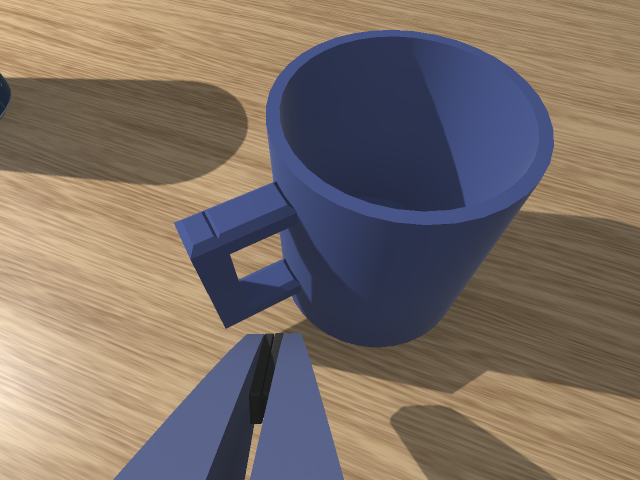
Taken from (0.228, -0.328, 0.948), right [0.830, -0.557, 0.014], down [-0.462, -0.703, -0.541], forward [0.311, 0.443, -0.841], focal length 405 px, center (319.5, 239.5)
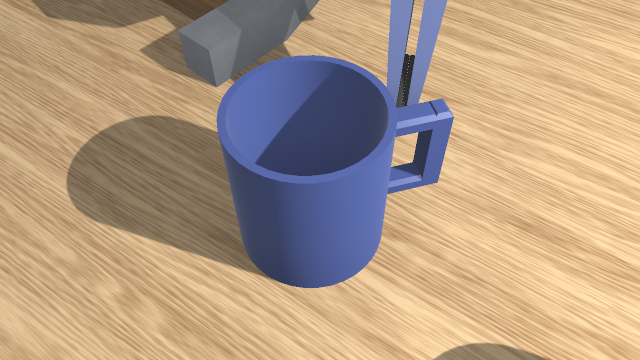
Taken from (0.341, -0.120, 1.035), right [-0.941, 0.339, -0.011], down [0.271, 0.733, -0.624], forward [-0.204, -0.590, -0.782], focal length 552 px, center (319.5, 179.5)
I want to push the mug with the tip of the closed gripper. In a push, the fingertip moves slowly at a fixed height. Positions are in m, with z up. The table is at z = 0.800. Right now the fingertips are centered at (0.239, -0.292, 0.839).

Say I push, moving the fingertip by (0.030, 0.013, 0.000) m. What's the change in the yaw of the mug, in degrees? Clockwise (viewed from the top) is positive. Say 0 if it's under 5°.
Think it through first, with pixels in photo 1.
The push goes from (274, 344) to (337, 257).
In photo 1, it goes mostly up.
The center of mass is at (366, 222). Projected to the push's height, it's at (368, 212).
The push's line passes through the center of mass.
Pushing up, through the center of mass, slides it with almost no turn.
Answer: 0
